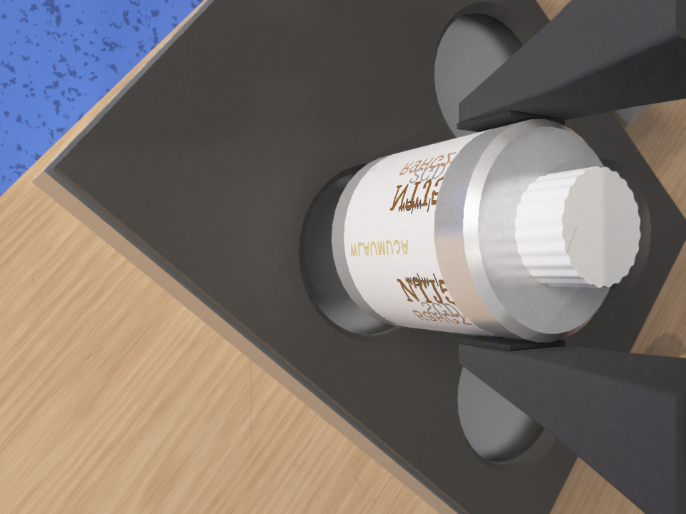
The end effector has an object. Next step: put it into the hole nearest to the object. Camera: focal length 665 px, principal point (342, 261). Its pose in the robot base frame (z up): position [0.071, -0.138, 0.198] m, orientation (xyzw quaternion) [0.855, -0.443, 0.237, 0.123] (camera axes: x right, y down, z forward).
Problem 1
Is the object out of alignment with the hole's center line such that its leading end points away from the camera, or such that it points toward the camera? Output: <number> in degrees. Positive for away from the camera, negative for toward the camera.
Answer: 0
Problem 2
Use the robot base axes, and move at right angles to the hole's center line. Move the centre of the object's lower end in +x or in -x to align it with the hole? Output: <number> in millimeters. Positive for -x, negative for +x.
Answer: 3
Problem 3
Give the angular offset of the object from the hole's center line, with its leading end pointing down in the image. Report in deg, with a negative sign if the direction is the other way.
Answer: 1
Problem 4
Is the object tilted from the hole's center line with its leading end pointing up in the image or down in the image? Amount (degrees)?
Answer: 1 degree down
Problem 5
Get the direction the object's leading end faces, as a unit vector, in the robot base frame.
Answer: [-0.01, 0.00, -1.00]
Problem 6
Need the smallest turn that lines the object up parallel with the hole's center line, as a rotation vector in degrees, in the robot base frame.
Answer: [0, -1, 0]
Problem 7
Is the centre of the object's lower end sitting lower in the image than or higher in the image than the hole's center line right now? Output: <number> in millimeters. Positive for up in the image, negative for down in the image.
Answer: 3
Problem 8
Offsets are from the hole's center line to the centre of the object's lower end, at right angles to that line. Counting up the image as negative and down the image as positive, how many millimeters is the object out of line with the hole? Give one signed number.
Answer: -3 mm
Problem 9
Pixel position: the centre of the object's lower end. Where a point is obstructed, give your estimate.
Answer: (401, 240)
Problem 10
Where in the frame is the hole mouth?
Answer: (378, 253)
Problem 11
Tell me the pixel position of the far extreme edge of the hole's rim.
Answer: (443, 250)
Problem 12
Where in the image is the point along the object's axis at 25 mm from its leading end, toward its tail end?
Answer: (460, 236)
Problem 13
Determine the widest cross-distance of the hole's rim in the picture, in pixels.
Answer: 165
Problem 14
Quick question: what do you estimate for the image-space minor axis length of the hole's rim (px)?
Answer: 137
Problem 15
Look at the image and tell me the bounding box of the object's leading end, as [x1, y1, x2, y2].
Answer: [334, 163, 460, 318]
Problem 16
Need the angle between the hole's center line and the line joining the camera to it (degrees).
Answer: 34
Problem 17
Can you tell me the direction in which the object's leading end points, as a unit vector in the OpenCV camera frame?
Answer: [-0.52, 0.01, 0.85]
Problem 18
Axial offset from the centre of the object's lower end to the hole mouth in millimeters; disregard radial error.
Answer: 11 mm
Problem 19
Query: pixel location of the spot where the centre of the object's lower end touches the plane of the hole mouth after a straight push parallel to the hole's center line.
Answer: (379, 241)
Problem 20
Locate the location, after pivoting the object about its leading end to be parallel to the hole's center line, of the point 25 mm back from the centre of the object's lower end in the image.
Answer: (459, 237)
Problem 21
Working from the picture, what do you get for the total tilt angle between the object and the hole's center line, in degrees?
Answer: 1
